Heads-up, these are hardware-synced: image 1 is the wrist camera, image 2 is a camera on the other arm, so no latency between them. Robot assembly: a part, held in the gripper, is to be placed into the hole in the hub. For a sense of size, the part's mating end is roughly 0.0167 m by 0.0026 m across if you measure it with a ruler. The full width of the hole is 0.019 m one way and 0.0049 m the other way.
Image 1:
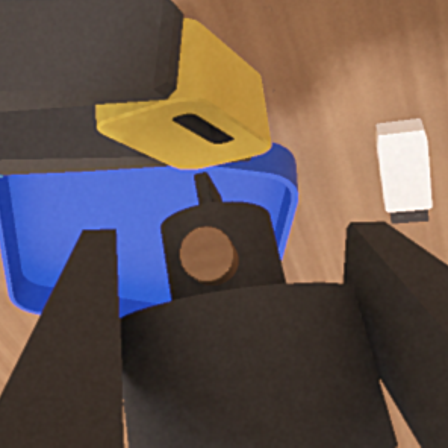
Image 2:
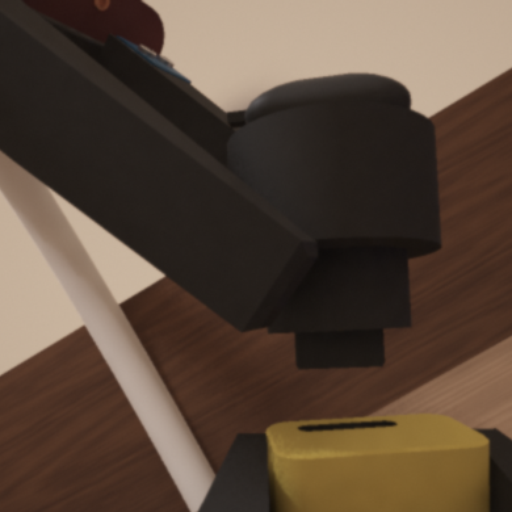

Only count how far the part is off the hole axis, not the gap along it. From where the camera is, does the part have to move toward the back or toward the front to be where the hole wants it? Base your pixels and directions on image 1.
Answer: back

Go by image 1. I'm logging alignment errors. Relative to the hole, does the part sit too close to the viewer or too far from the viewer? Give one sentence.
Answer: It sits too close to the viewer.

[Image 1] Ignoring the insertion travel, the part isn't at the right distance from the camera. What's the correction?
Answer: Move it farther from the camera.

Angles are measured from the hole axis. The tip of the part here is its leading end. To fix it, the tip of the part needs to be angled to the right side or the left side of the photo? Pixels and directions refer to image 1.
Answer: It needs to be angled to the right side.

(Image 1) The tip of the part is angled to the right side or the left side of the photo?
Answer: It is angled to the left side.

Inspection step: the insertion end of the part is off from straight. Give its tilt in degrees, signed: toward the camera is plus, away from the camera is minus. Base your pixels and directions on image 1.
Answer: -2.3°

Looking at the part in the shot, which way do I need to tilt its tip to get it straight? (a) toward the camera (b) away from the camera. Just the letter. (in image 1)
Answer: a
